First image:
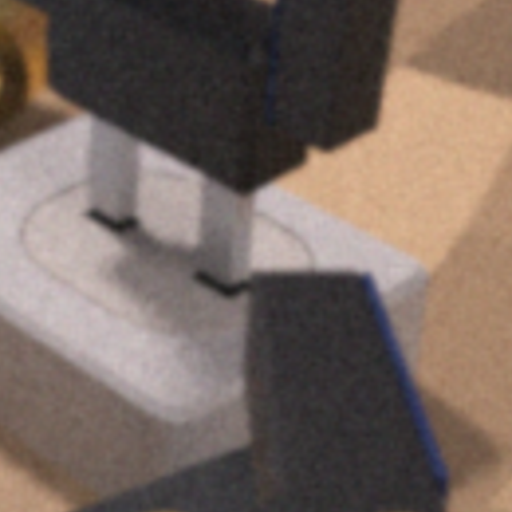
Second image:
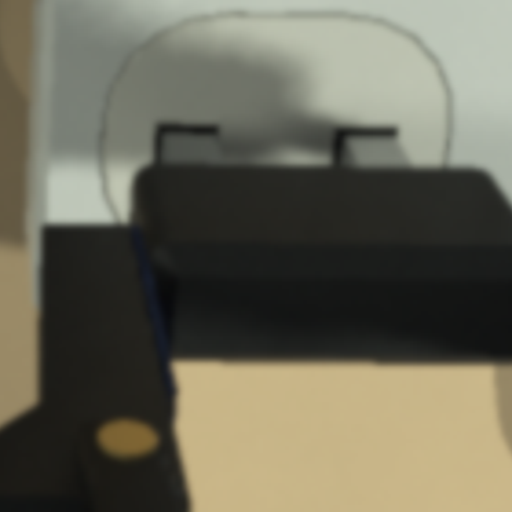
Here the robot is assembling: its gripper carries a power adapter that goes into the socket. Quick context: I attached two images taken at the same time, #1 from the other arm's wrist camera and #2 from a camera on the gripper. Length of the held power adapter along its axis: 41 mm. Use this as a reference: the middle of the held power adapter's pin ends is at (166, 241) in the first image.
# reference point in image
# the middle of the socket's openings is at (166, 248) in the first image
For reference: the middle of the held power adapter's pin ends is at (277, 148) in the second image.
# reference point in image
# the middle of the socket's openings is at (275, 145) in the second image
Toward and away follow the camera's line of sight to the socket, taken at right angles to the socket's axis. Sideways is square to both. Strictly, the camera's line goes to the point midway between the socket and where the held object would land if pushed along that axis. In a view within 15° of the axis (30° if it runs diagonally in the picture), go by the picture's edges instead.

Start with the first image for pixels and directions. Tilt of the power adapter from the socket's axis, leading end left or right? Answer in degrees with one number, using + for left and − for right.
0
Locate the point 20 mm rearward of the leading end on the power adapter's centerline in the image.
(172, 119)
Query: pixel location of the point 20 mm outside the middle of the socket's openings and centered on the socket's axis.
(172, 127)
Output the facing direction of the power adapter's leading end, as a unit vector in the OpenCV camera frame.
[-0.01, 0.85, 0.52]
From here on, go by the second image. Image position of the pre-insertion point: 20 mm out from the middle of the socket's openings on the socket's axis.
(307, 217)
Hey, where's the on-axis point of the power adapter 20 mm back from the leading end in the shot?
(309, 222)
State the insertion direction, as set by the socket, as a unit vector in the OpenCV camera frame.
[-0.01, -0.40, 0.92]
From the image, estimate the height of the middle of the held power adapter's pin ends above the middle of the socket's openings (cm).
0.13
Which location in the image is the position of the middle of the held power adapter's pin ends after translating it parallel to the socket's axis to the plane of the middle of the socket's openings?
(275, 144)
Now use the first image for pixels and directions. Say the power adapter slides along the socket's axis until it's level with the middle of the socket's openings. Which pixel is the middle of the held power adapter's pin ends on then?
(165, 248)
